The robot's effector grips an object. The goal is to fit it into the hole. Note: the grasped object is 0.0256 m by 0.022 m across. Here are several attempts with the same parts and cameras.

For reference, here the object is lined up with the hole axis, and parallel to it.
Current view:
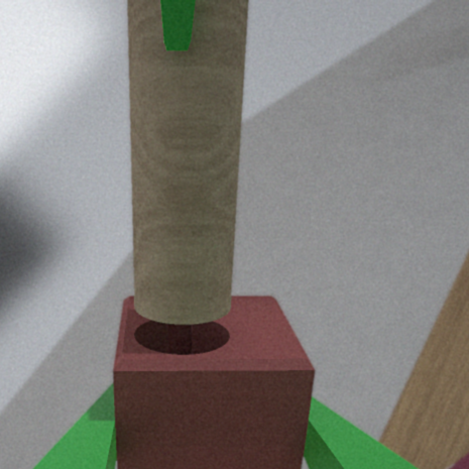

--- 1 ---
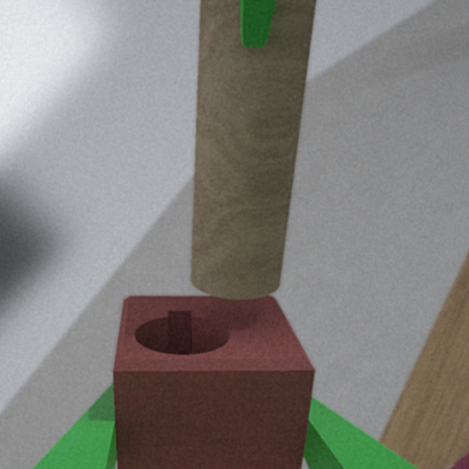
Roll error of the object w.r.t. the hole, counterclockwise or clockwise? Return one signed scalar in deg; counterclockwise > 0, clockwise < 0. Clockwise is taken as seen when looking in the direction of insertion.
22.3
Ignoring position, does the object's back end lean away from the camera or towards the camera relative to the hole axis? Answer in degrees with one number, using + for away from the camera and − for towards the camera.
-5.1
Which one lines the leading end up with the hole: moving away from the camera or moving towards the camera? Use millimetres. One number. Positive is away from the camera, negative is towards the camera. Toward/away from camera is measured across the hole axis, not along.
-12.8
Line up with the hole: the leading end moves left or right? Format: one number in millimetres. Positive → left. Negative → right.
12.2
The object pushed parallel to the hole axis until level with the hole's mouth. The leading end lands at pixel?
[232, 315]

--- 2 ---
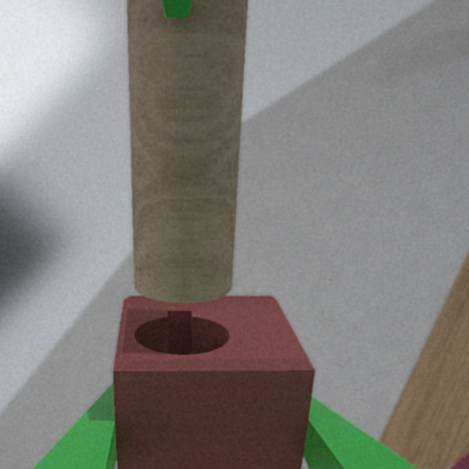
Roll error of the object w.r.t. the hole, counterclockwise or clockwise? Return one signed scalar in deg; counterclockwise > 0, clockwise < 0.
0.0
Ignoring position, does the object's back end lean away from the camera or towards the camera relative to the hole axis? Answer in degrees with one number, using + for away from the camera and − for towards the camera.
0.1
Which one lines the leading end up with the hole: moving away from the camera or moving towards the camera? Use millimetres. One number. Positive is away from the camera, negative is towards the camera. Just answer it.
0.1
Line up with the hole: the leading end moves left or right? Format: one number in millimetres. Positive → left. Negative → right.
0.0
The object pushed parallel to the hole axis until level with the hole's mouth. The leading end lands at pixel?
[182, 334]

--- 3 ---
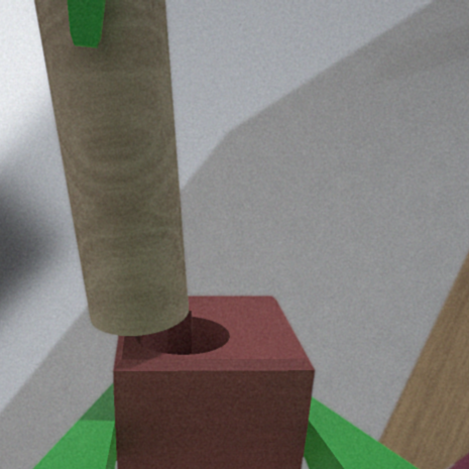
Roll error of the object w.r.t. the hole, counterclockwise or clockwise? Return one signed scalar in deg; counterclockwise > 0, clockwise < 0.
0.0
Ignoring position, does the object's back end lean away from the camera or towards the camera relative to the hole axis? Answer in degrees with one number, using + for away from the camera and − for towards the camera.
-3.9
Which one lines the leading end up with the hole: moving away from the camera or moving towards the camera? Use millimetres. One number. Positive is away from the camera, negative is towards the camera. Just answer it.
4.1
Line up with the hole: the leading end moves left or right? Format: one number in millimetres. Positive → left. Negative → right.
-9.7
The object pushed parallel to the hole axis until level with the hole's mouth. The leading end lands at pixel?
[140, 341]

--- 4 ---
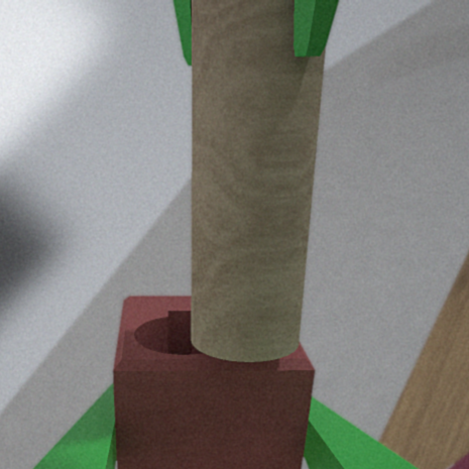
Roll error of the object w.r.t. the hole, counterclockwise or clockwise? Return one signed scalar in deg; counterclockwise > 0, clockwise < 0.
18.7
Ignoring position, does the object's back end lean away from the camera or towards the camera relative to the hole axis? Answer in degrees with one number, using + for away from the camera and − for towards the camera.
1.7
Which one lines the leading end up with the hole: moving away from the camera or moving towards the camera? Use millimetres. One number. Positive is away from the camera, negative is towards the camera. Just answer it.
13.9
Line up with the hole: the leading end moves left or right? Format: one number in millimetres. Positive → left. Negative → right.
13.7
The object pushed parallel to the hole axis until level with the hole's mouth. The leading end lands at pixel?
[242, 363]

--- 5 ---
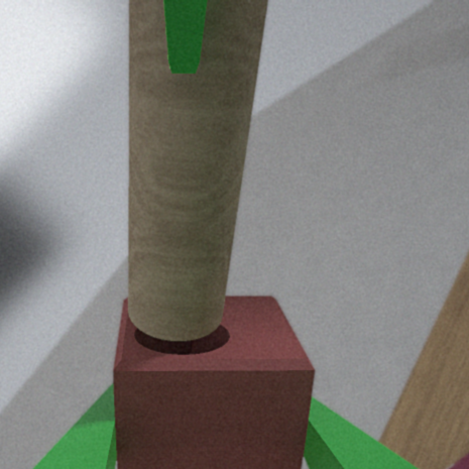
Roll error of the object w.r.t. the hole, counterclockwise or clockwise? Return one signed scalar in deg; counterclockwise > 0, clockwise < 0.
-6.3
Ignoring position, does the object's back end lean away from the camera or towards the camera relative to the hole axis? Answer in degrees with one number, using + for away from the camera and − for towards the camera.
-15.3
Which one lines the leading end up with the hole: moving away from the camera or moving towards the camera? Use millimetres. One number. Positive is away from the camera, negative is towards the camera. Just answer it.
-1.3
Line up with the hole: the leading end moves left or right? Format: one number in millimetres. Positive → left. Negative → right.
-1.6
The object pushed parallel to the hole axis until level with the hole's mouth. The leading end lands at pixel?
[175, 331]

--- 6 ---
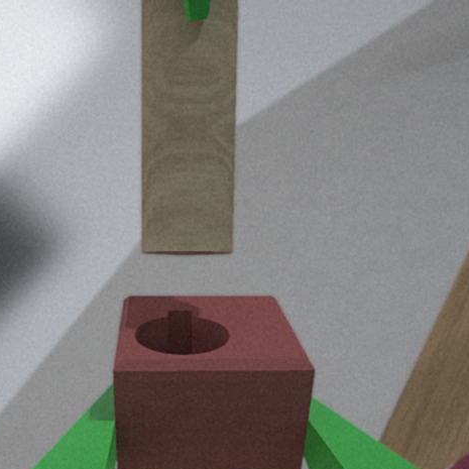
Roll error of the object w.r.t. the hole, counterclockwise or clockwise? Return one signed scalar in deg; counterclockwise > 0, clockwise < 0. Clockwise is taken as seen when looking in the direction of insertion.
-1.0
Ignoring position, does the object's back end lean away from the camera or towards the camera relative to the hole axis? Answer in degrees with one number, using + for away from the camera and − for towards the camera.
18.4
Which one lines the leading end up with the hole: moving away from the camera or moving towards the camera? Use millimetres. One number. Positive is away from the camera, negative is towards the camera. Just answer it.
-12.1
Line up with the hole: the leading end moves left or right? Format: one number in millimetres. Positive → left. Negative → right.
0.8
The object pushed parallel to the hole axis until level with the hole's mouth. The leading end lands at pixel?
[185, 314]

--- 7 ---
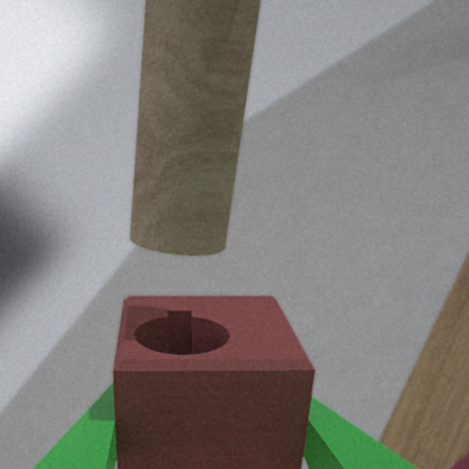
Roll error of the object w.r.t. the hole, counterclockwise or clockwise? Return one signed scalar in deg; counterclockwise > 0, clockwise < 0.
30.5
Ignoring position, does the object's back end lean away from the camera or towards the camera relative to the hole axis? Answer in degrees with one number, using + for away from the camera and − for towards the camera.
0.7
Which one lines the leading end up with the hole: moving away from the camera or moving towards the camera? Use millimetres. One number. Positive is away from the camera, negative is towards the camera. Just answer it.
-6.5
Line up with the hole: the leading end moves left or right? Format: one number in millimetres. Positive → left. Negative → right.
-1.3
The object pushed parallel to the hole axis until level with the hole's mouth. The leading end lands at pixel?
[176, 323]
